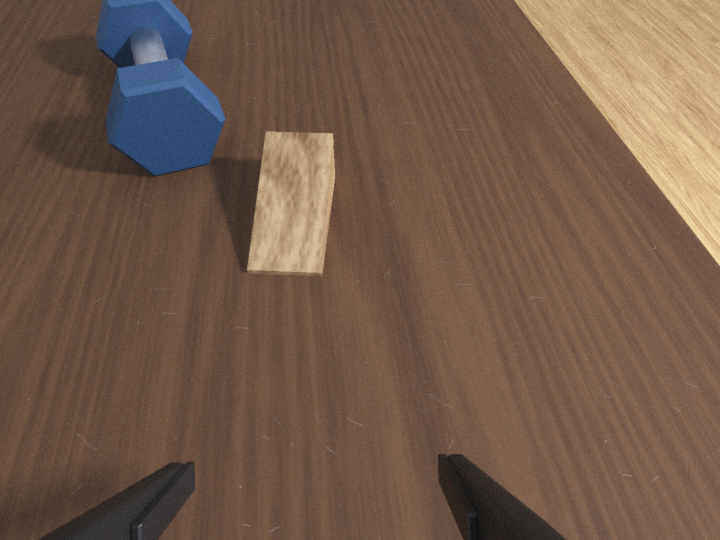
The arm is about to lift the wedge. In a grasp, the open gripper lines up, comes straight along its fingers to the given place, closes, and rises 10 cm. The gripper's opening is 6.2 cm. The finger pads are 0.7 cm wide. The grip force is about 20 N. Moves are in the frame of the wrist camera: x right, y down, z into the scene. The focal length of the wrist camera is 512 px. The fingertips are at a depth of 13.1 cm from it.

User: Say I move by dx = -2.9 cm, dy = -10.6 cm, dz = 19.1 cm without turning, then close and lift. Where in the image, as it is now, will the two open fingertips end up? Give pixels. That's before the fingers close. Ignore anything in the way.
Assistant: [246, 184] and [345, 182]

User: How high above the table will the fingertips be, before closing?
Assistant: 1.4 cm

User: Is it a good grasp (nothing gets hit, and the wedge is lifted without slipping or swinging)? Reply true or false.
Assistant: true

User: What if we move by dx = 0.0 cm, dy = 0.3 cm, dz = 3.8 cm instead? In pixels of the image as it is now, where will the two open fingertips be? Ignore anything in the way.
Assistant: [232, 438] and [420, 432]

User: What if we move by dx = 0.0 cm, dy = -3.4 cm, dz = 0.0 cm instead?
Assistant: [195, 340] and [437, 333]

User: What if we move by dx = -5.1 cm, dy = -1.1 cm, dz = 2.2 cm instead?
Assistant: [47, 407] and [255, 401]

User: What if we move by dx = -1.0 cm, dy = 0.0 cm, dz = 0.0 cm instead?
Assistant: [157, 475] and [400, 467]
